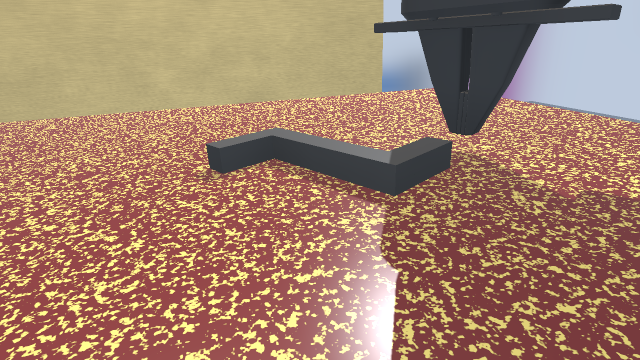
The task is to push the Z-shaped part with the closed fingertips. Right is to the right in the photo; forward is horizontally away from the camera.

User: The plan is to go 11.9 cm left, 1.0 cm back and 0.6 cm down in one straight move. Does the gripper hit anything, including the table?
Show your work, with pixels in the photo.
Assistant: Path of the gripper's tip: (463, 133) to (266, 155)
Height above the table: 1.1 cm to 0.5 cm
After 8.4 cm, a finger hits the Z-shaped part at (328, 138).
Answer: Yes.
